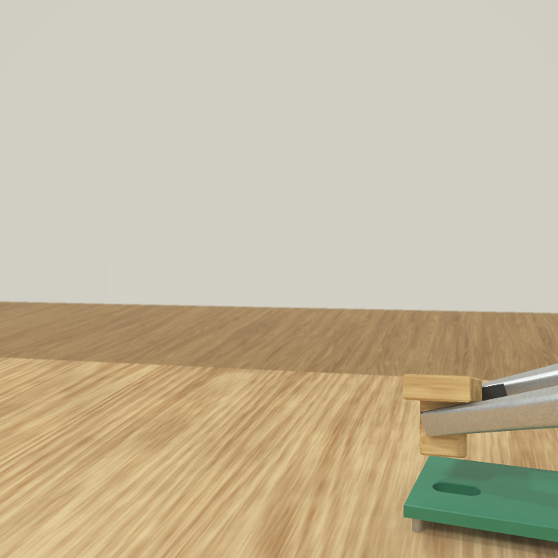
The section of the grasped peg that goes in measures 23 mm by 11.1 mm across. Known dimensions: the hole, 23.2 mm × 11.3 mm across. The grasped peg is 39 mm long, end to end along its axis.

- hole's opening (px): (456, 488)
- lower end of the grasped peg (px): (442, 456)
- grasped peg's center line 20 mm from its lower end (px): (443, 414)
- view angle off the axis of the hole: 66°
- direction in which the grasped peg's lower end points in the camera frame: [-0.05, 0.99, -0.16]
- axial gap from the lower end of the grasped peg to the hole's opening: 16.6 mm
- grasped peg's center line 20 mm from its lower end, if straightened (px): (443, 416)
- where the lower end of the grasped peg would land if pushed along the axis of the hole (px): (442, 488)
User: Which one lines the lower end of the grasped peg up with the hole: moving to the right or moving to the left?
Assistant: right
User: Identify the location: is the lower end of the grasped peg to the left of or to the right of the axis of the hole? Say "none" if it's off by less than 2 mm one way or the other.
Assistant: left
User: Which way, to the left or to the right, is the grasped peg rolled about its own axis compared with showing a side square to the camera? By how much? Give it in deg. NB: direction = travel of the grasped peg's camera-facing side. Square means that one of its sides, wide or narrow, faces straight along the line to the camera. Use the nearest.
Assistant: 13° left
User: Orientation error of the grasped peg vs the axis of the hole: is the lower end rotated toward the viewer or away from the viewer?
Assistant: toward
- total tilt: 18°
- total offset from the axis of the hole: 6.7 mm
